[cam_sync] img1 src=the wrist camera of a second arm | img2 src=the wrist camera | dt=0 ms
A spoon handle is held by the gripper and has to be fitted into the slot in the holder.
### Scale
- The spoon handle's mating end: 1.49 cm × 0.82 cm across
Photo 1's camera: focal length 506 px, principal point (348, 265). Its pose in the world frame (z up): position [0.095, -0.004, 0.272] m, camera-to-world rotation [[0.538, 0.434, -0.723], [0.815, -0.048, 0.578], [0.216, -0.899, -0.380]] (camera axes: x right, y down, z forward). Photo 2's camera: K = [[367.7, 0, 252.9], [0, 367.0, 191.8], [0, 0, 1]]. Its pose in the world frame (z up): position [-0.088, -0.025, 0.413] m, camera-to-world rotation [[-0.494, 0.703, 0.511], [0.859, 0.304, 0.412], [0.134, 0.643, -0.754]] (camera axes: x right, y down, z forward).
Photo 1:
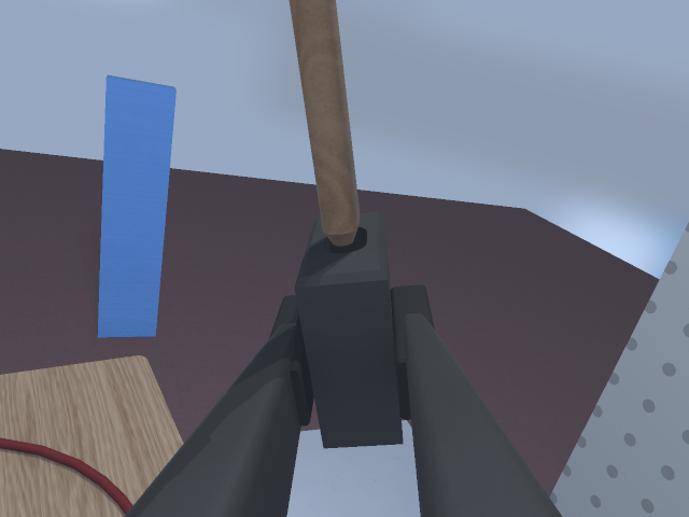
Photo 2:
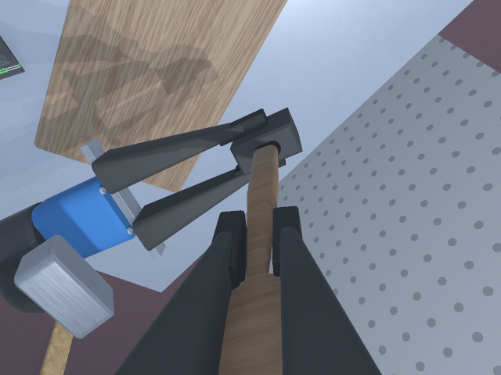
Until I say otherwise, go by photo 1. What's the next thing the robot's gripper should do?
Turn the spoon handle 2.9 deg counterclockwise, as seen from its back end. Move the spoon handle 1 mm away from the camera. Then slide it straight in.
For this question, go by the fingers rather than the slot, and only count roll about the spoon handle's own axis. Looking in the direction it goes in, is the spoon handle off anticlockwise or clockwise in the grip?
anticlockwise
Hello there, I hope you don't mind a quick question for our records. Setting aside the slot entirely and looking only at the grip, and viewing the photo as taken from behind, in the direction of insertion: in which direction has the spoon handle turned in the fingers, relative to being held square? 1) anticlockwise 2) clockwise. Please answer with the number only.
1
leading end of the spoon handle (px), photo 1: (344, 238)
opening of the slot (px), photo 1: (346, 238)
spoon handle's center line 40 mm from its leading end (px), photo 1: (320, 59)
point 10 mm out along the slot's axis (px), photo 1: (340, 199)
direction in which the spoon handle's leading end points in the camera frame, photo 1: [0.12, 0.90, 0.42]
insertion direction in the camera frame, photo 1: [0.12, 0.90, 0.42]
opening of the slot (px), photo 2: (267, 151)
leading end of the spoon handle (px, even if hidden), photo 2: (265, 151)
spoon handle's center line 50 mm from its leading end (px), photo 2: (263, 183)
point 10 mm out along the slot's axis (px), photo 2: (267, 156)
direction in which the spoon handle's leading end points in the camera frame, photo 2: [0.05, -0.41, 0.91]
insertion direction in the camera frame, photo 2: [0.05, -0.41, 0.91]
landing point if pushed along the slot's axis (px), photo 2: (265, 151)
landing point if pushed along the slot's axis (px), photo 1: (344, 240)
